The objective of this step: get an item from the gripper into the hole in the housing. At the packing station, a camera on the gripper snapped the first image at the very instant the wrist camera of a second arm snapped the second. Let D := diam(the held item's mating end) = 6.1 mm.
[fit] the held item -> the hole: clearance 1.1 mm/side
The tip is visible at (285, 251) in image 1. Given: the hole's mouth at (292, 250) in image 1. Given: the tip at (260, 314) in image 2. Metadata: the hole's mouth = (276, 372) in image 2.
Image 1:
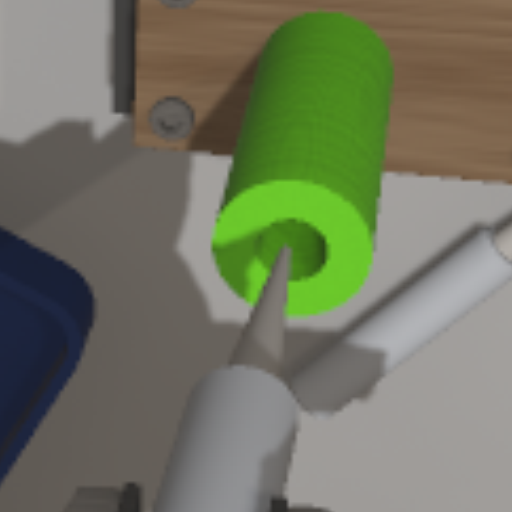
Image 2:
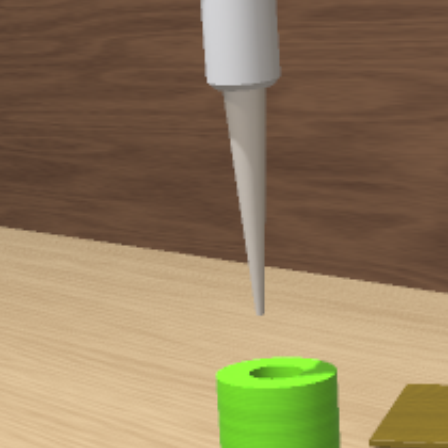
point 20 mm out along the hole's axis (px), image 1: (273, 348)
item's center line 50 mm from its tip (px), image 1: (218, 508)
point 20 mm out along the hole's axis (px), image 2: (269, 242)
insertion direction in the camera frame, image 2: [0.07, 0.97, 0.22]
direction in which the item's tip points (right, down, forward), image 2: [0.09, 0.94, 0.31]
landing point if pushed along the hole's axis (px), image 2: (264, 382)
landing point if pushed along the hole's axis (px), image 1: (294, 203)

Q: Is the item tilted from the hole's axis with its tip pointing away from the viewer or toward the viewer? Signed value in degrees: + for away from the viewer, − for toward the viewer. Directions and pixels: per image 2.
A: 5.6

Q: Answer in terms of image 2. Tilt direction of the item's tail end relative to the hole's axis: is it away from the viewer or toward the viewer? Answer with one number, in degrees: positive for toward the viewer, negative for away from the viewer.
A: 5.6

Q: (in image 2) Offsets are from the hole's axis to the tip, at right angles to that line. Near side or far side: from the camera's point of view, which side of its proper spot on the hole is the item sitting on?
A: Near side

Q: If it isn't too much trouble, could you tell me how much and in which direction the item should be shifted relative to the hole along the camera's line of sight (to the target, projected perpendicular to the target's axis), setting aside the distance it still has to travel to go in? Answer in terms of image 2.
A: 5.9 mm away from the camera

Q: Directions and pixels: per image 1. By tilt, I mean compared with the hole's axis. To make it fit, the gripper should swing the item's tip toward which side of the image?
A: Left

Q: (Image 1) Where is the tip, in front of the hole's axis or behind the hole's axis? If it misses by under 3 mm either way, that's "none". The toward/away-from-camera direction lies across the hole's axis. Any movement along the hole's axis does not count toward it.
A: in front

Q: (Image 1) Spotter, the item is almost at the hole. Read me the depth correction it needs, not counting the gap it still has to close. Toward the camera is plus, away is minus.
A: -6.2 mm
